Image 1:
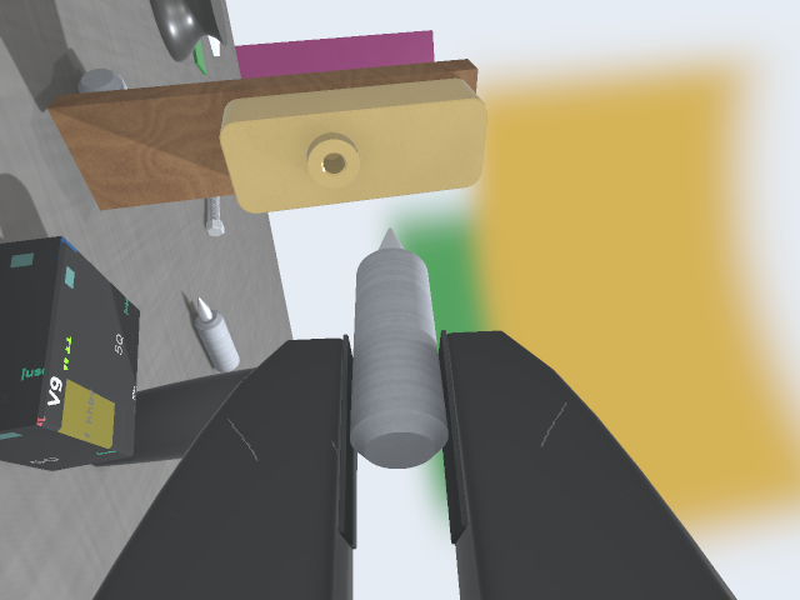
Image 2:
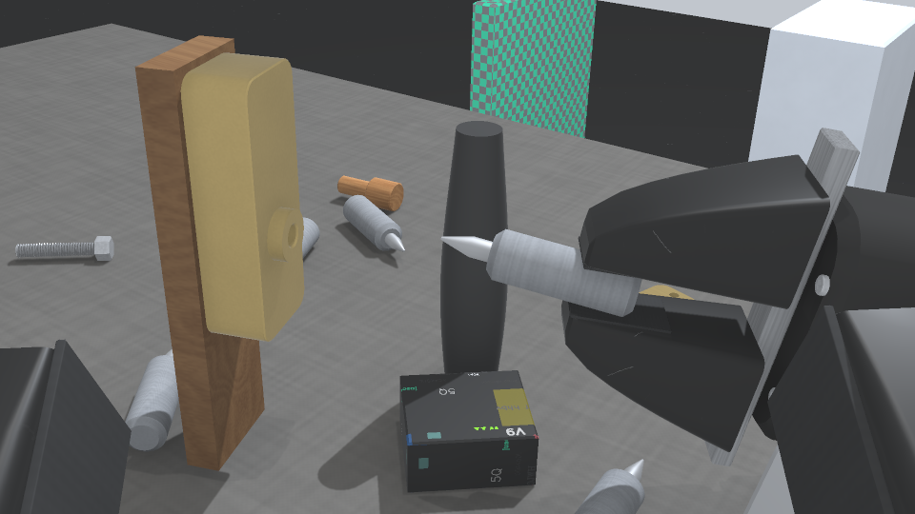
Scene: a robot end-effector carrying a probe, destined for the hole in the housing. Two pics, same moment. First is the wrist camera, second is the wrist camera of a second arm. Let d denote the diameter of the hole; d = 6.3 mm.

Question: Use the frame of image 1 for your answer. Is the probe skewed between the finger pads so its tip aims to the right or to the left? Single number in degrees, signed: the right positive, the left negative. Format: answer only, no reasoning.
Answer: 0
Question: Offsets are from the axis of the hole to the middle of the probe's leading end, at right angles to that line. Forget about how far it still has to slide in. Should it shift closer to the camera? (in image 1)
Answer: No
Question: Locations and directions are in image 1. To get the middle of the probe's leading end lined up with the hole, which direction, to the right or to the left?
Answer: left
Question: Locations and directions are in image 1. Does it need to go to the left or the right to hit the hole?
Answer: left
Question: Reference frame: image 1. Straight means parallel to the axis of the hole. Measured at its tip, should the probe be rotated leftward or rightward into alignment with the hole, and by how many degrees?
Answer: Leftward, 9°
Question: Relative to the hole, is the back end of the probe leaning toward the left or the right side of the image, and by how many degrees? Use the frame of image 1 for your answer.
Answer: Toward the left side, 9 degrees
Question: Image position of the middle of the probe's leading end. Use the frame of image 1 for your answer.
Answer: (390, 229)
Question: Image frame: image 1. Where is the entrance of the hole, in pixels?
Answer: (334, 164)
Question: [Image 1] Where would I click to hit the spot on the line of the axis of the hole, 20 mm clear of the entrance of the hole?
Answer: (341, 199)
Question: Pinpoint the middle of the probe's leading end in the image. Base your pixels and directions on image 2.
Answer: (441, 238)
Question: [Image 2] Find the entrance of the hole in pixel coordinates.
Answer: (293, 235)
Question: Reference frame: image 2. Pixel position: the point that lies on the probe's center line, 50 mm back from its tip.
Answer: (627, 290)
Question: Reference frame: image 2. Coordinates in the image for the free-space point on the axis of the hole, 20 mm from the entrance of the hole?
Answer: (360, 245)
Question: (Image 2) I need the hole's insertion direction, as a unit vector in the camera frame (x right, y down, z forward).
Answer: [-0.97, -0.13, 0.22]
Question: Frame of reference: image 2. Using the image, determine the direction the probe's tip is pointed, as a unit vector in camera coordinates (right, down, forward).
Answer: [-0.95, -0.27, 0.14]
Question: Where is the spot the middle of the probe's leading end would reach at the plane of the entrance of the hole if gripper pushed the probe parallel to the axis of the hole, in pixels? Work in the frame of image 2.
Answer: (282, 216)
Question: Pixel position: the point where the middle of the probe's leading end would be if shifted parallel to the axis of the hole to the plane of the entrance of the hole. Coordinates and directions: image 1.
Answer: (361, 141)
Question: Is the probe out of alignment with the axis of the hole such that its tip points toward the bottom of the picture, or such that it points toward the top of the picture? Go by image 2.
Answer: up
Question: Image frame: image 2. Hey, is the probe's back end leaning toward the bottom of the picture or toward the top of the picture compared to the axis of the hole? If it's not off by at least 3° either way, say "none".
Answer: down
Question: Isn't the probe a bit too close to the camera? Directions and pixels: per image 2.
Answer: Yes
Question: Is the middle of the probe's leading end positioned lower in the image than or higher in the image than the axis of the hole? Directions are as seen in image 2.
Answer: higher
